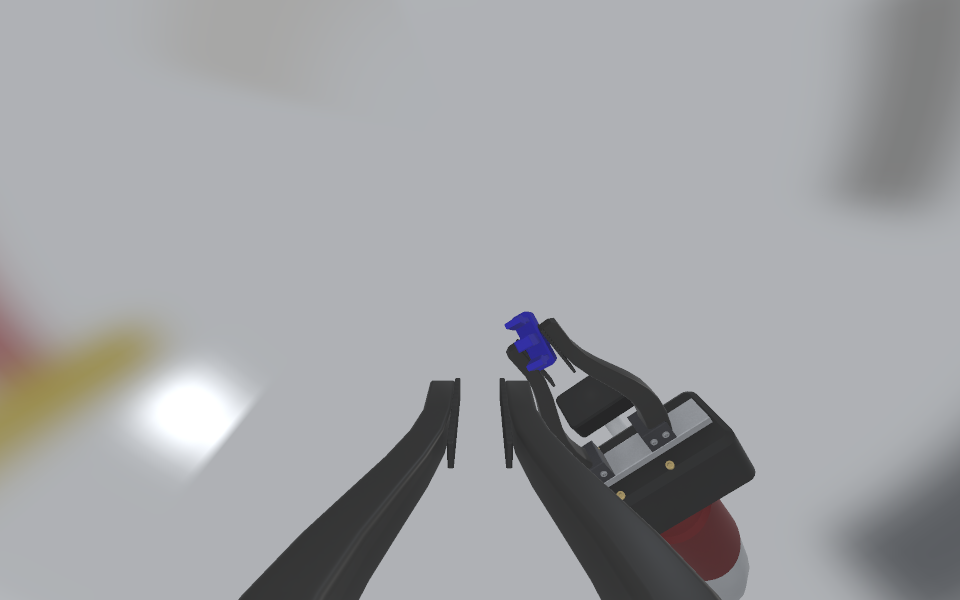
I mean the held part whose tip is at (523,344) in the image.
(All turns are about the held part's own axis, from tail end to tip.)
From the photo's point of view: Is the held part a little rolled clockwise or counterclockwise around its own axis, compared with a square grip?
clockwise
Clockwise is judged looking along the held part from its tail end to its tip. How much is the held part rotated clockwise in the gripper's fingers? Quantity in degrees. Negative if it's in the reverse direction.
-7.6
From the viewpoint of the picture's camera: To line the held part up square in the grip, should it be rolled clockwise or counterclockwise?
counterclockwise
